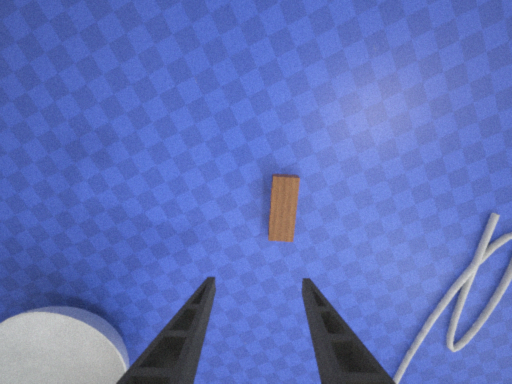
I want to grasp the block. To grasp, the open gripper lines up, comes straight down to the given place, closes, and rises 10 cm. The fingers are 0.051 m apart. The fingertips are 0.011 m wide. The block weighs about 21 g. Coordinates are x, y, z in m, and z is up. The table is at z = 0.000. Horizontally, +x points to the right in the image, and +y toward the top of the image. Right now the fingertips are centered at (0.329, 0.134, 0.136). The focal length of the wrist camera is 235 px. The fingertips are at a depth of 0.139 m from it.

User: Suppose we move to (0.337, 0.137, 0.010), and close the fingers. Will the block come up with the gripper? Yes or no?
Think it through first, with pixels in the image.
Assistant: Open fingertips: (243, 208) and (289, 208)
Their height above the table: 0.010 m
Way in: a finger hits the block at (290, 215).
Answer: No

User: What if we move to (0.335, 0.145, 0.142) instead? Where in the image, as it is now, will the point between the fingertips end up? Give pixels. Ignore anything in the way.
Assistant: (269, 273)

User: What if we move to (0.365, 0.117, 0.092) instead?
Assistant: (304, 267)

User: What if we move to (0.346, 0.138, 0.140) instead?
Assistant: (286, 283)

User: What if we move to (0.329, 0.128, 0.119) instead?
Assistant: (258, 276)

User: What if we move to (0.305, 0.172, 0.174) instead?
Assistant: (196, 262)

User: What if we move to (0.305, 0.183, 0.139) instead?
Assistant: (211, 206)

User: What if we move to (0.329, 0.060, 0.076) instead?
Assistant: (258, 312)

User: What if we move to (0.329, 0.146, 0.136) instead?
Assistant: (258, 266)
